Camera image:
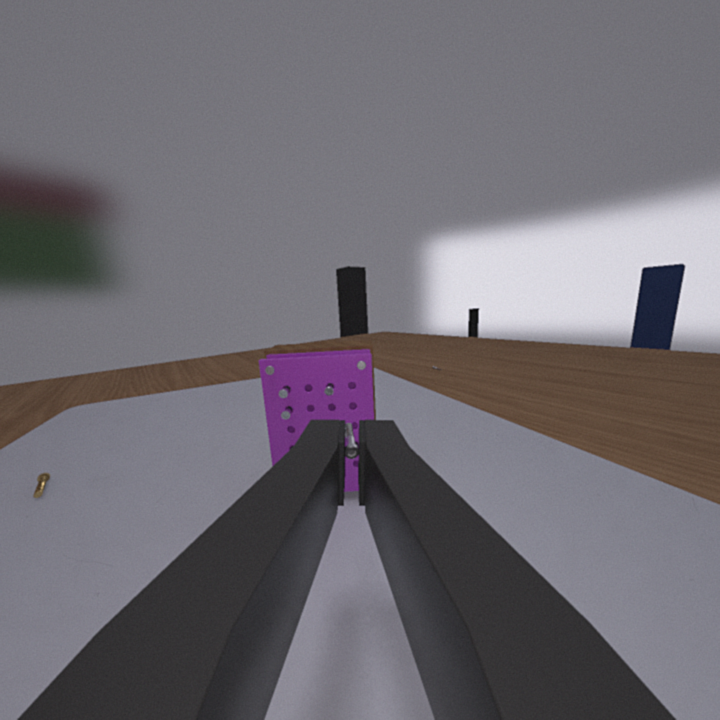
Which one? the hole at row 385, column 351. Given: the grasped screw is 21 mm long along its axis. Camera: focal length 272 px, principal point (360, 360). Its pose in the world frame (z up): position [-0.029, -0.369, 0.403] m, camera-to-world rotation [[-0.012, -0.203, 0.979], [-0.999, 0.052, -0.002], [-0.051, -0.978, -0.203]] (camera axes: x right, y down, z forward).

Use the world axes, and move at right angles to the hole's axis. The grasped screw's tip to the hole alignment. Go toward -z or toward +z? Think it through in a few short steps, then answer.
Move to the right ≈ 1.1 mm, along [0.01, -1.00, -0.08]
Move away from the viewer ≈ -4.2 mm, along [0.00, 0.08, -1.00]
z: 1.1 × -0.08 + -4.2 × -1.0 = 4.1 mm
=> +z
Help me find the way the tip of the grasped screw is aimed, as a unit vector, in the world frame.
[1.00, 0.08, -0.02]
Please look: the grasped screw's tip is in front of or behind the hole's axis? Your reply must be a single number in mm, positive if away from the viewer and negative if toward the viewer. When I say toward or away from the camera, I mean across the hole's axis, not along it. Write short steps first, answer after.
Tip at (348, 426), hole at (351, 385)
Gap along the axis ≈ 40.8 mm
Pushed straight in, it lands at (349, 393)
Its miss has a component of 7.3 px away from the viewer
Scale that way ≈ 1.76 px/mm
Offset = 7.3 / 1.76 = 4.1 mm
=> +4.1
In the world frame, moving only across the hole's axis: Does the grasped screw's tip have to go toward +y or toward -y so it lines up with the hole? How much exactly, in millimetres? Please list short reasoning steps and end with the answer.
Move to the right ≈ 1.1 mm, along [0.01, -1.00, -0.08]
Move away from the viewer ≈ -4.2 mm, along [0.00, 0.08, -1.00]
y: 1.1 × -1.0 + -4.2 × 0.08 = -1.4 mm
=> -y, 1.4 mm
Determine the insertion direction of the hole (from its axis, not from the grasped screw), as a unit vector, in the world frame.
[1.00, 0.01, 0.00]
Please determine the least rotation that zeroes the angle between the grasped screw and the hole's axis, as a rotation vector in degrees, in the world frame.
[0, -1, -4]
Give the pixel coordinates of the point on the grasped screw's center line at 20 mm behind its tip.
(351, 451)
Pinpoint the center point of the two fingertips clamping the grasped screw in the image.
(351, 449)
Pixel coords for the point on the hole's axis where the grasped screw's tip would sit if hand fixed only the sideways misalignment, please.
(351, 416)
